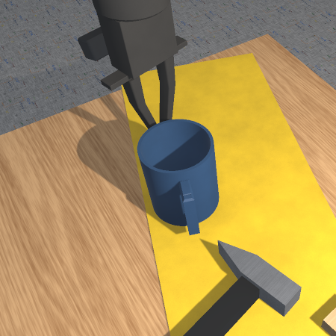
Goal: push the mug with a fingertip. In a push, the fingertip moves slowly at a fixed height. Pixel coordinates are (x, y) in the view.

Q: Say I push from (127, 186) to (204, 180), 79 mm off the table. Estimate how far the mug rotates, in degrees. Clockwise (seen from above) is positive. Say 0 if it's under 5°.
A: -27

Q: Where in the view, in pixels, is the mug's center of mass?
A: (182, 181)
